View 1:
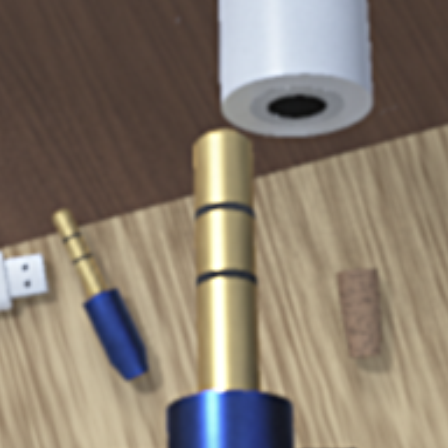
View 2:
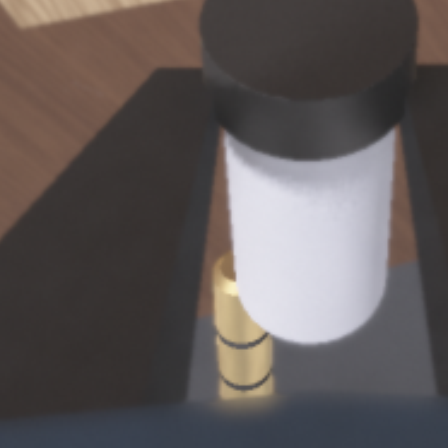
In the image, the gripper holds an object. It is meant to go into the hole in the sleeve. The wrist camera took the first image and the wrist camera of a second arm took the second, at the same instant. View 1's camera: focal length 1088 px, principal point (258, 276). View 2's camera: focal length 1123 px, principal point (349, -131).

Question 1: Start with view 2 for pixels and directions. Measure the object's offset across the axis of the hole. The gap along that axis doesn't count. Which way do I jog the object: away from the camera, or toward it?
toward

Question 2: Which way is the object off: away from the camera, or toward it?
away

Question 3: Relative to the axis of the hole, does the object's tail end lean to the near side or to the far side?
Near side

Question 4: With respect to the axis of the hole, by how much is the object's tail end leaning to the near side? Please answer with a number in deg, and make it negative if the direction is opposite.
7

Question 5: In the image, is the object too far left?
Yes

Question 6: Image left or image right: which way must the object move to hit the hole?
Image right
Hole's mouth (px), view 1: (296, 106)
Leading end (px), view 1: (223, 139)
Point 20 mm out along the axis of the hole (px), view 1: (303, 287)
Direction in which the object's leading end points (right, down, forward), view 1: [-0.04, -0.92, 0.38]
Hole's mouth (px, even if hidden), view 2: (311, 272)
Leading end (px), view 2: (240, 266)
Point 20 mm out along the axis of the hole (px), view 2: (311, 370)
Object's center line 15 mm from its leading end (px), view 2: (245, 353)
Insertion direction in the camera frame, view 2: [0.02, -0.80, -0.60]
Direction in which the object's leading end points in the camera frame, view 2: [0.01, -0.87, -0.50]
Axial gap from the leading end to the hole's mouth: 2.7 mm
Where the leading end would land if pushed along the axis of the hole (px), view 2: (239, 251)
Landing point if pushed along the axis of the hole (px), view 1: (222, 116)

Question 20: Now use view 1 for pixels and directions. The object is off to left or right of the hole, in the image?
Left

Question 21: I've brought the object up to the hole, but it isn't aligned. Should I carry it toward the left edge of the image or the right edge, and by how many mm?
The right edge, 8.1 mm
